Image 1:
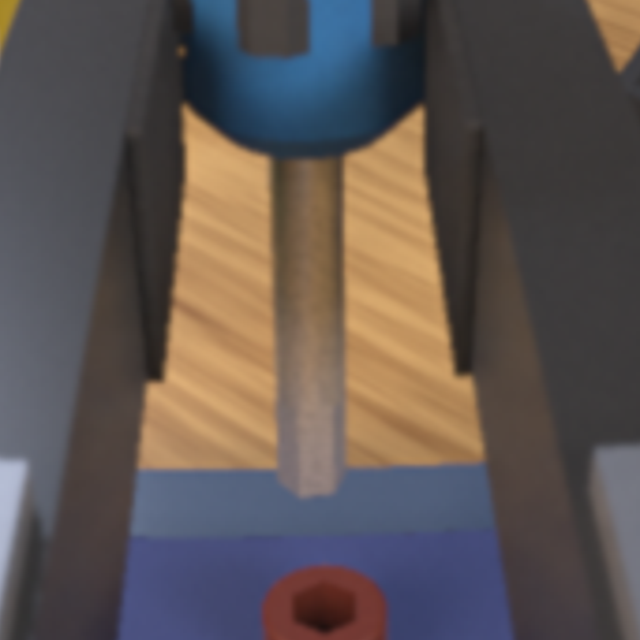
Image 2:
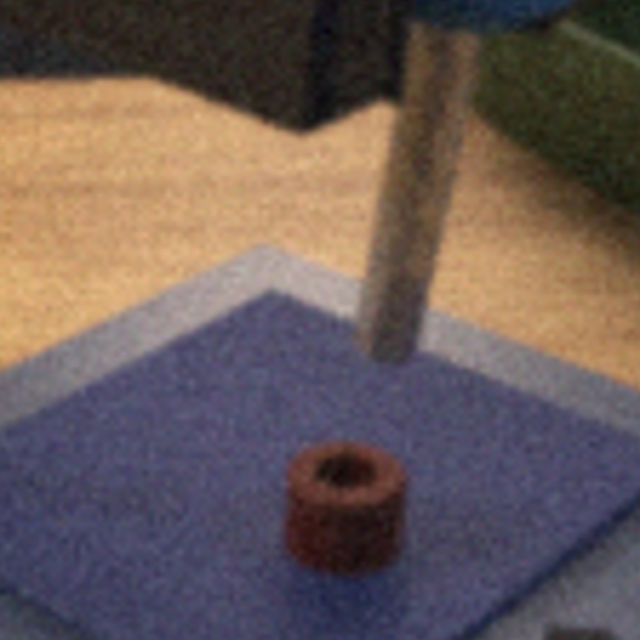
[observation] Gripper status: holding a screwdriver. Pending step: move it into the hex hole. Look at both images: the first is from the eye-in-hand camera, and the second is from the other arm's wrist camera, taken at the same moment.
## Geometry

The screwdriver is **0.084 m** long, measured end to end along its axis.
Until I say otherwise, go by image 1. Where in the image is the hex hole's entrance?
(324, 607)
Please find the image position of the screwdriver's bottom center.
(312, 481)
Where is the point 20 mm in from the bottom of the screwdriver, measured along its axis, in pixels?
(308, 296)
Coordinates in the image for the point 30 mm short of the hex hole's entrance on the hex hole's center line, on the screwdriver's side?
(321, 384)
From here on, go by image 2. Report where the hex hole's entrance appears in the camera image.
(346, 471)
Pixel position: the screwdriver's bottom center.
(384, 347)
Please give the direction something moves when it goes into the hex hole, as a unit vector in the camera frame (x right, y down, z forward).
[0.01, 0.88, 0.48]
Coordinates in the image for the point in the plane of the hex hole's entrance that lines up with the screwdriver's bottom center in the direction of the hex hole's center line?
(377, 479)
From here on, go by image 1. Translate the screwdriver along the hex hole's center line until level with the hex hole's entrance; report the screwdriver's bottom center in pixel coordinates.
(314, 583)
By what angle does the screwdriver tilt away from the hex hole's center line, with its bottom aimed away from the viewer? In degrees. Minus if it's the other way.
-9
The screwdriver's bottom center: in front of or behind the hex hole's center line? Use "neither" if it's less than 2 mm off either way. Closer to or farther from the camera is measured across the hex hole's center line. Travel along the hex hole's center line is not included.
behind
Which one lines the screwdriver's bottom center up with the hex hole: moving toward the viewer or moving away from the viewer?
toward
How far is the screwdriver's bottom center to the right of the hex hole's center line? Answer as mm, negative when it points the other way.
-1
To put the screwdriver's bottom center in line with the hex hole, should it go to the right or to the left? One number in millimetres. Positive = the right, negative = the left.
1
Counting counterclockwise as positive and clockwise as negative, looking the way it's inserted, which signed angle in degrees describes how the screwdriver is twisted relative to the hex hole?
-21°
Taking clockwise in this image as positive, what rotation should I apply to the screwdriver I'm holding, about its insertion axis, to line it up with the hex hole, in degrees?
-21°
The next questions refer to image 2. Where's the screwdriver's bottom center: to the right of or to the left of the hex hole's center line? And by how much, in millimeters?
3 mm right
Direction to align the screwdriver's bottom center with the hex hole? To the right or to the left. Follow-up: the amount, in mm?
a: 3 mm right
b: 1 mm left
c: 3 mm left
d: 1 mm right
c
